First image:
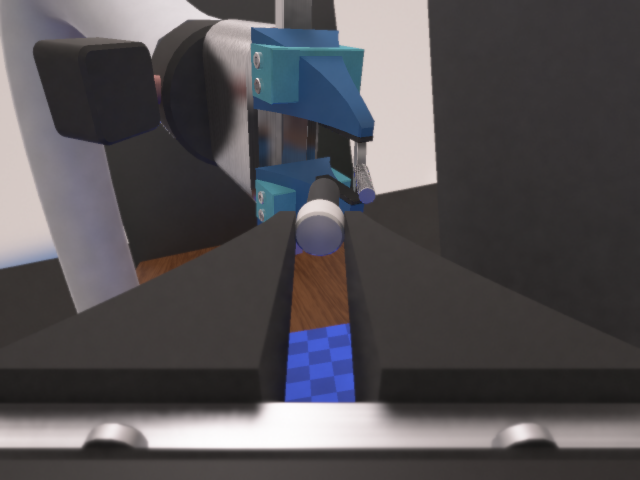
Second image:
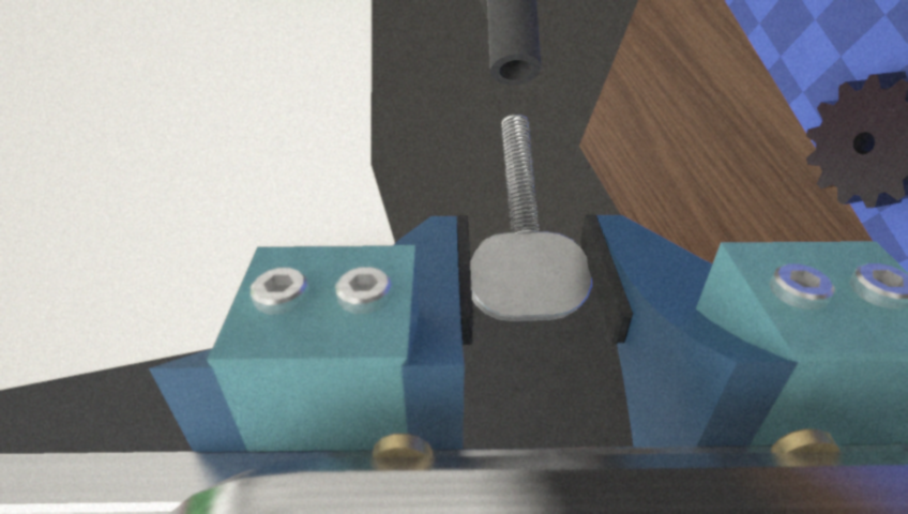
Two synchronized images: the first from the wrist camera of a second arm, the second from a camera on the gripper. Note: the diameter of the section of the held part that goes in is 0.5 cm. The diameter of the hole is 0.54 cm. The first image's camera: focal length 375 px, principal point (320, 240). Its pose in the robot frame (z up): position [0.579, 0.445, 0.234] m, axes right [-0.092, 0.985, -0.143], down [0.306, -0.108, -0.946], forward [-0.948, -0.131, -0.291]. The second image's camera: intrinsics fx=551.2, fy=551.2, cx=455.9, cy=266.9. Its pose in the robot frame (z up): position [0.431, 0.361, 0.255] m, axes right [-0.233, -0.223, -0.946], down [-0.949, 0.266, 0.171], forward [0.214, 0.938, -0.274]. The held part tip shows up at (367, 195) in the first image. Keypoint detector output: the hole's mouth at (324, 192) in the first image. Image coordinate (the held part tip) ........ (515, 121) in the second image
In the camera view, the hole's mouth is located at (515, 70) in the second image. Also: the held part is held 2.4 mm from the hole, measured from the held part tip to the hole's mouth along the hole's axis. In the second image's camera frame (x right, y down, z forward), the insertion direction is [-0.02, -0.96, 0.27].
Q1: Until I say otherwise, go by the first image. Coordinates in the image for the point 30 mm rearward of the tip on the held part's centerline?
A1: (359, 163)
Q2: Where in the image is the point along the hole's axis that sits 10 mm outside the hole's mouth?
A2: (325, 178)
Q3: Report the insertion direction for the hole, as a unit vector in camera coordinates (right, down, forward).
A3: [-0.06, 0.51, -0.86]
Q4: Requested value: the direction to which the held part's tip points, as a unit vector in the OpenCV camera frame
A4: [-0.02, 0.49, -0.87]
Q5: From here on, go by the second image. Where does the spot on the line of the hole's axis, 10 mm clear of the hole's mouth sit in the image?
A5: (518, 125)
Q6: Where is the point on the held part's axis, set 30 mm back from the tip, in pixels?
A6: (529, 279)
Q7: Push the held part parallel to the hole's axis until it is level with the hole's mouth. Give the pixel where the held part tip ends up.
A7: (514, 110)
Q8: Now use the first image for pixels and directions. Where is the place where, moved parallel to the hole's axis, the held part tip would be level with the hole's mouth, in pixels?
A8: (367, 199)
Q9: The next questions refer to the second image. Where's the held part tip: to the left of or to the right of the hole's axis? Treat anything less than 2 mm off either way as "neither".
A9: neither
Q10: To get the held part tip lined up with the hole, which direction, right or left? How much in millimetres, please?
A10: right, 1 mm
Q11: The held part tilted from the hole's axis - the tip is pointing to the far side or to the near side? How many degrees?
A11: far side, 2°
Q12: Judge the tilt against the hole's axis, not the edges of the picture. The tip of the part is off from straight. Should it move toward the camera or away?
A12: toward
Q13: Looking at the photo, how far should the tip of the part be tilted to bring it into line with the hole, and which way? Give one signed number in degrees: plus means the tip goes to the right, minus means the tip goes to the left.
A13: 2°
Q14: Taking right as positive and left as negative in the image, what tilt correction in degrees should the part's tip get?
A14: 2°
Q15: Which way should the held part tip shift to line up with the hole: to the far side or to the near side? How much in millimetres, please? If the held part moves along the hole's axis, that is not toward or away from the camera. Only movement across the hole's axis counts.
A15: near side, 12 mm
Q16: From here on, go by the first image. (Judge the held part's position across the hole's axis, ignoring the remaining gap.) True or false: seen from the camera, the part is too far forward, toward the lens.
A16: False
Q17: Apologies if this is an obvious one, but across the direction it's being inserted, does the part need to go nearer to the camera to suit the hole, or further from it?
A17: nearer
